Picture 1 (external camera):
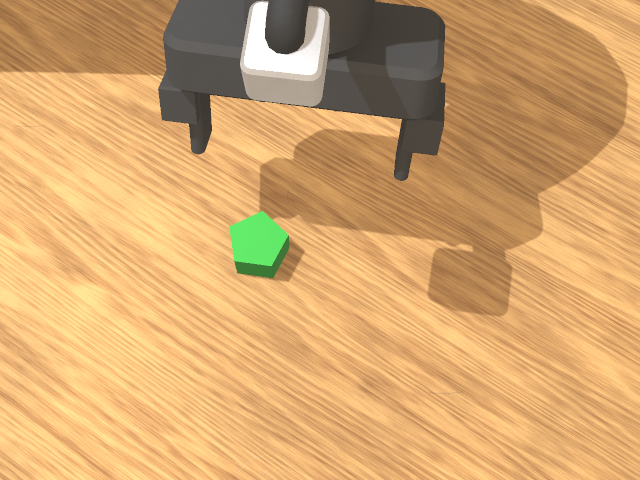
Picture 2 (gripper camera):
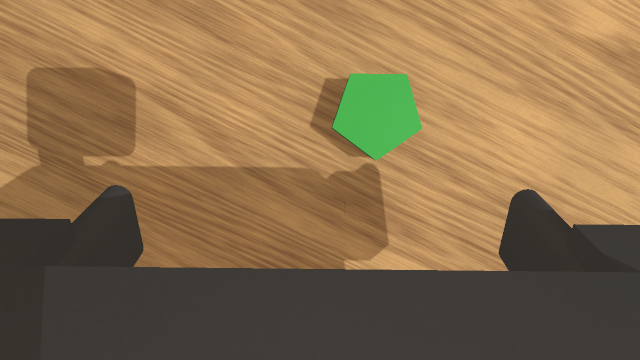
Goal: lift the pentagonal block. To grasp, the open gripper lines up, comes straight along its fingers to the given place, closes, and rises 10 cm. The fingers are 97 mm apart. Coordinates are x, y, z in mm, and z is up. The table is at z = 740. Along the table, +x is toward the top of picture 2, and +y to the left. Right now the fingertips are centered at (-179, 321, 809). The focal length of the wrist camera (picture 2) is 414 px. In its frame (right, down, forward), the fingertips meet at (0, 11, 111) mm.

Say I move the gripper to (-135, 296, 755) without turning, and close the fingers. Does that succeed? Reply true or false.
true

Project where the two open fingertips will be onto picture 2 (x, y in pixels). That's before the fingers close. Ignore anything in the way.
(260, 79) and (512, 81)

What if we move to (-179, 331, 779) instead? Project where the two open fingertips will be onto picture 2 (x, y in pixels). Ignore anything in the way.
(149, 201) and (434, 204)

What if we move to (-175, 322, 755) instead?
(196, 181) and (441, 184)
